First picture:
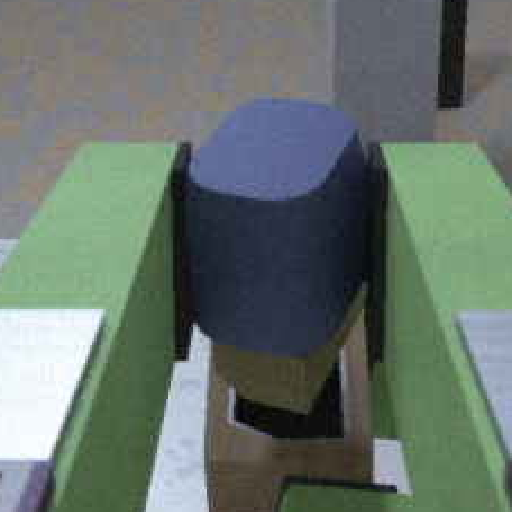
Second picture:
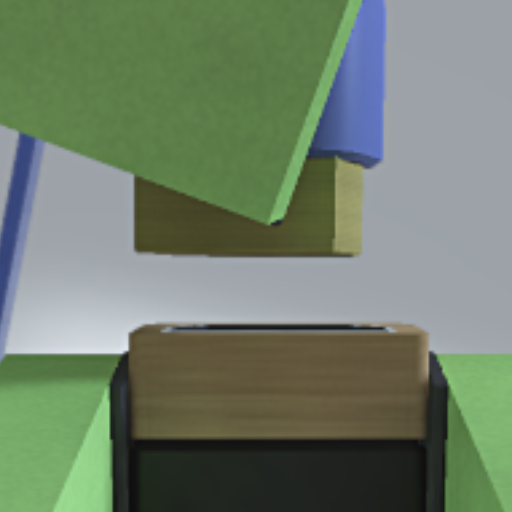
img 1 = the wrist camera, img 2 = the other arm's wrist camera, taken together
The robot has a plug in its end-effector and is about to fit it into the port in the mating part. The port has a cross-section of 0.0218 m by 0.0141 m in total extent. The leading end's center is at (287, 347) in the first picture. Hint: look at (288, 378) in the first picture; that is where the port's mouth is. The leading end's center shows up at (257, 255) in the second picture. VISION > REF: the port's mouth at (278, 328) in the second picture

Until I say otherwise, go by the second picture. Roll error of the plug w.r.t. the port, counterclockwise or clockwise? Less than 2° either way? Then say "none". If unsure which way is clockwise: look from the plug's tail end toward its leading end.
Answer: Clockwise
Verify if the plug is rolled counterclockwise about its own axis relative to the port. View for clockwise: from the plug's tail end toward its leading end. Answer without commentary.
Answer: No
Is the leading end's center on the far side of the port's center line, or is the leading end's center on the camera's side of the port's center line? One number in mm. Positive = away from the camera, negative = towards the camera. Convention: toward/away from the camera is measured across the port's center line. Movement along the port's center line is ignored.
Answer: 0.0
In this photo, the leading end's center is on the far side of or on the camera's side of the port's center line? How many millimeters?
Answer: 0.0 mm
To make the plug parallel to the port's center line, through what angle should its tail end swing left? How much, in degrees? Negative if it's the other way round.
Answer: 1
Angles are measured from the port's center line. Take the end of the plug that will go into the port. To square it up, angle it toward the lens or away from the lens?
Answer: Away from the lens
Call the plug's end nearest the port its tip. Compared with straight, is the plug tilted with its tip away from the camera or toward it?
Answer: It's tilted with its tip toward the camera.
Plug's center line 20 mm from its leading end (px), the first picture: (278, 220)
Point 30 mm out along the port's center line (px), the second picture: (278, 27)
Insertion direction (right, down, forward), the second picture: [0.00, 0.99, 0.15]
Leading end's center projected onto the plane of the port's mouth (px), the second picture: (257, 328)
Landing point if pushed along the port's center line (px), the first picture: (288, 389)
